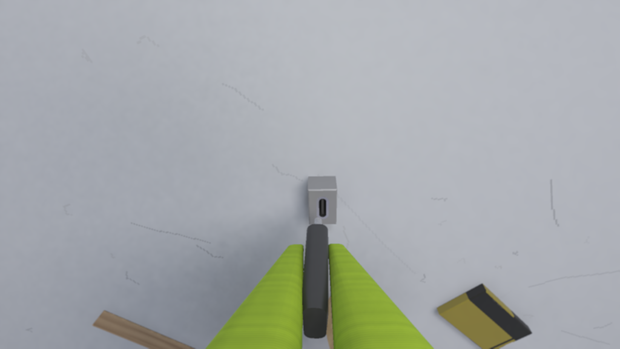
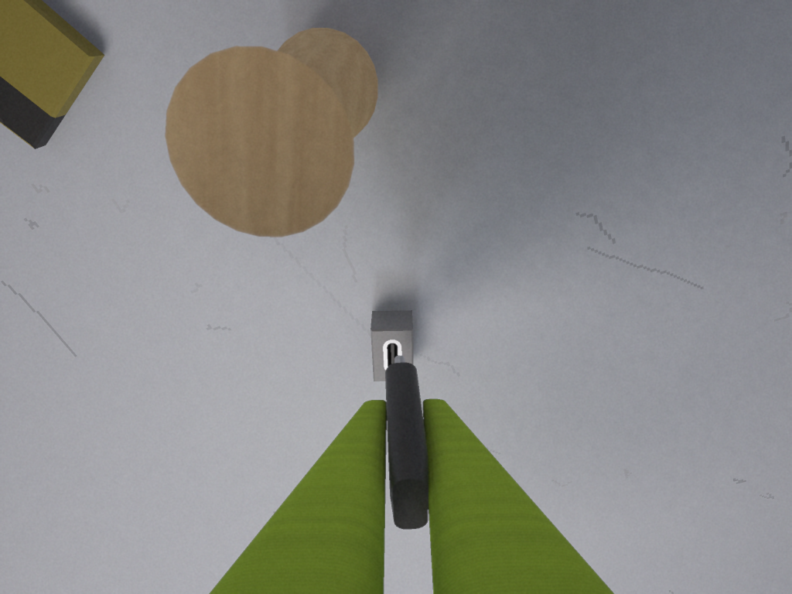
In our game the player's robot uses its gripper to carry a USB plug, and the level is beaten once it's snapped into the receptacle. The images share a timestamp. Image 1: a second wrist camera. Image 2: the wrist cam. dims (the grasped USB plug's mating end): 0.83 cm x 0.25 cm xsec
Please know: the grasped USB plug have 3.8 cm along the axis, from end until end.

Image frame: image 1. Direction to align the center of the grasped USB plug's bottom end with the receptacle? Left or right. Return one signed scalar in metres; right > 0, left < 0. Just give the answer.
0.002
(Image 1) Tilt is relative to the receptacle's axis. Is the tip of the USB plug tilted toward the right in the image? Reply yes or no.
yes
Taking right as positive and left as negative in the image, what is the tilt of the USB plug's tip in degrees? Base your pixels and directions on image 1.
2°
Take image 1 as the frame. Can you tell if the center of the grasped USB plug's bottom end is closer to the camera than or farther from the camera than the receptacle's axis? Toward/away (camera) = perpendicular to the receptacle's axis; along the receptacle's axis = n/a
Farther
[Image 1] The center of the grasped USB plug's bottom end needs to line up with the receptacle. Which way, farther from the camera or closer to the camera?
Closer
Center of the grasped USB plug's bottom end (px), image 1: (318, 226)
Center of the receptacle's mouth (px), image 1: (322, 208)
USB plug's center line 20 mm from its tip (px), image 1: (316, 269)
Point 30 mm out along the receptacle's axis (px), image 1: (325, 269)
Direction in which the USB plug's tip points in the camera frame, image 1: [0.04, -0.53, 0.85]
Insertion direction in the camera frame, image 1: [0.00, -0.52, 0.85]
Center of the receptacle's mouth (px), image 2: (392, 356)
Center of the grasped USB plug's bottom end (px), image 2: (399, 368)
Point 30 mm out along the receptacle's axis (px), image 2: (391, 444)
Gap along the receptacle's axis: 0.008 m
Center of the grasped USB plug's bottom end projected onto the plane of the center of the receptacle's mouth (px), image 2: (399, 349)
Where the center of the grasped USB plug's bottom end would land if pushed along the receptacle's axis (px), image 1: (317, 212)
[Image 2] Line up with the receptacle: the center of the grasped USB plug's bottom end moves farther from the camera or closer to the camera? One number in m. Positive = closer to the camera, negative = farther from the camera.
-0.002
